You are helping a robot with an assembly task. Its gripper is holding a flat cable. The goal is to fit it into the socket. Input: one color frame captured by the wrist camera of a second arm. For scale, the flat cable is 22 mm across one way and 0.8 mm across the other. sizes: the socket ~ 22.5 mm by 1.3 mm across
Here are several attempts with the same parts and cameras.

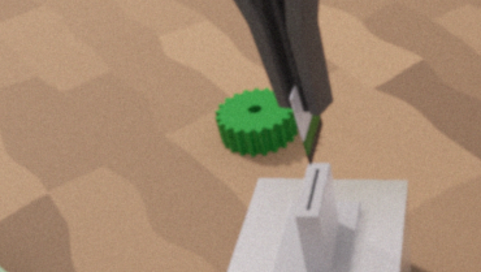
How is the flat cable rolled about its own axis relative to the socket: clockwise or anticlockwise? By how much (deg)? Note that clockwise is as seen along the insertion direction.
2 degrees clockwise

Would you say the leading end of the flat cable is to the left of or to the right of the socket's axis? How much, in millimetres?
3.7 mm right

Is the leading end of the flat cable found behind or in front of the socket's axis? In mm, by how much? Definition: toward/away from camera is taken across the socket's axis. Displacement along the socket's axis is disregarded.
1.1 mm in front
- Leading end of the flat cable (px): [316, 144]

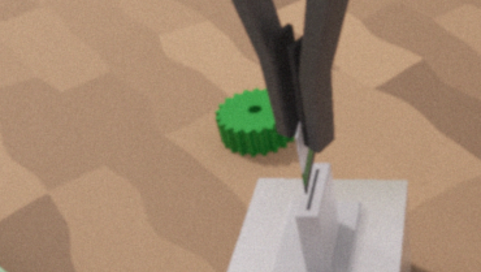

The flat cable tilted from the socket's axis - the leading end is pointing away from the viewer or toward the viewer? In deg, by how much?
7 degrees away

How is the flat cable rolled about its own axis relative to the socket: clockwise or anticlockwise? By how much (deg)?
0 degrees

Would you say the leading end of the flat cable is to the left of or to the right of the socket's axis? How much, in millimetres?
0.3 mm right

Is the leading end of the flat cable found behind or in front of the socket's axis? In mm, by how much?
2.6 mm in front
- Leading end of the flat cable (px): [311, 170]

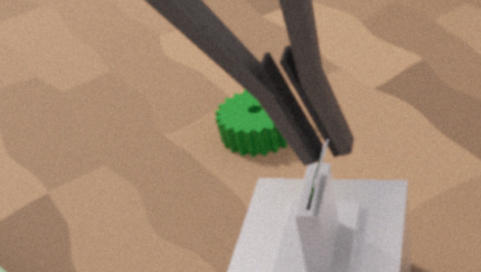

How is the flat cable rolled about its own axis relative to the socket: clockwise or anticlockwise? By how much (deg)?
0 degrees

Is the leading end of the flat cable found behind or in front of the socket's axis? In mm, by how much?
2.1 mm in front
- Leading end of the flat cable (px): [312, 188]

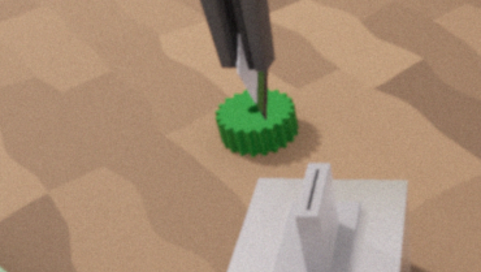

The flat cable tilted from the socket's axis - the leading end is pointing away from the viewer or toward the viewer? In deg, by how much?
18 degrees away

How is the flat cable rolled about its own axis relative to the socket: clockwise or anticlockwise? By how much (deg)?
6 degrees anticlockwise

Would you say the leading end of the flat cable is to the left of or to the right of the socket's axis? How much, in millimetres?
9.9 mm left

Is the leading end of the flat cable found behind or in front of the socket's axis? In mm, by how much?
20.9 mm behind
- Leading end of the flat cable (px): [266, 94]

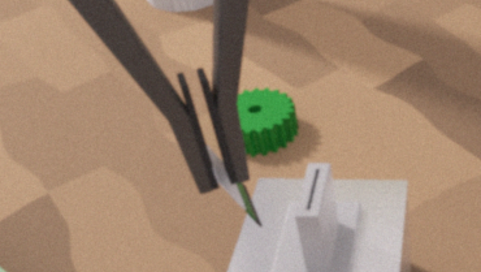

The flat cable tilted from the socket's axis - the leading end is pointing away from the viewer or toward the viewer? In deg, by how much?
5 degrees away

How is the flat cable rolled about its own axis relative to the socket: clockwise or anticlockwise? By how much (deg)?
27 degrees anticlockwise

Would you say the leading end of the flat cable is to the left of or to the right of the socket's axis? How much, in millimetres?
22.1 mm left

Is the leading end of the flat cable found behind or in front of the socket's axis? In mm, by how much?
3.9 mm in front
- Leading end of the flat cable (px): [253, 206]

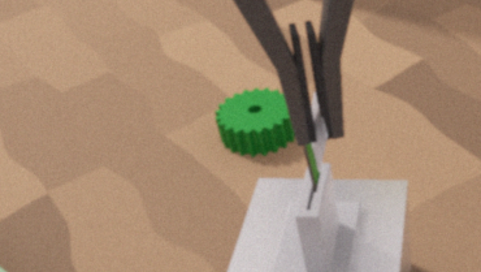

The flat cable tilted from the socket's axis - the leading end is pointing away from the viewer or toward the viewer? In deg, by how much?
6 degrees away

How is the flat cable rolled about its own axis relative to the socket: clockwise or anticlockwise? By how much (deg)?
19 degrees anticlockwise

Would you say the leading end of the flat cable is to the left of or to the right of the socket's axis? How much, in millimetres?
0.1 mm left

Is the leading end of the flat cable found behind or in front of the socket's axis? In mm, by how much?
0.1 mm behind
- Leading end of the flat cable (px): [309, 170]

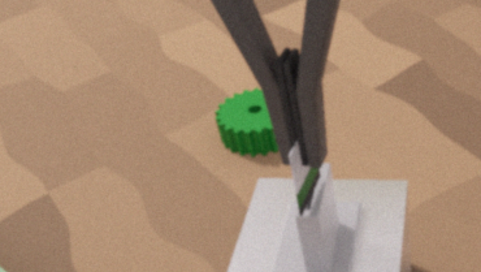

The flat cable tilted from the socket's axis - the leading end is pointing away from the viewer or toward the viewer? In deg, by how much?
0 degrees

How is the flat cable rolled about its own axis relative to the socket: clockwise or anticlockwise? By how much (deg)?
8 degrees clockwise

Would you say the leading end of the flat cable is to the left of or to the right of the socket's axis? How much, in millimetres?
1.3 mm left

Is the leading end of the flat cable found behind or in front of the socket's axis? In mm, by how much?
5.8 mm in front
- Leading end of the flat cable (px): [310, 195]

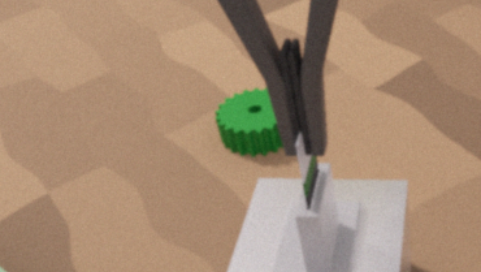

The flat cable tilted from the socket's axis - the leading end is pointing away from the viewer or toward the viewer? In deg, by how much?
0 degrees

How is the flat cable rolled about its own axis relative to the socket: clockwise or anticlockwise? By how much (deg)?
0 degrees

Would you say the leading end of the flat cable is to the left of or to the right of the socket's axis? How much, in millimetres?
0.0 mm

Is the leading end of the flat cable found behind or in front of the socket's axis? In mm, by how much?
0.0 mm
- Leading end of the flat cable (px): [312, 184]
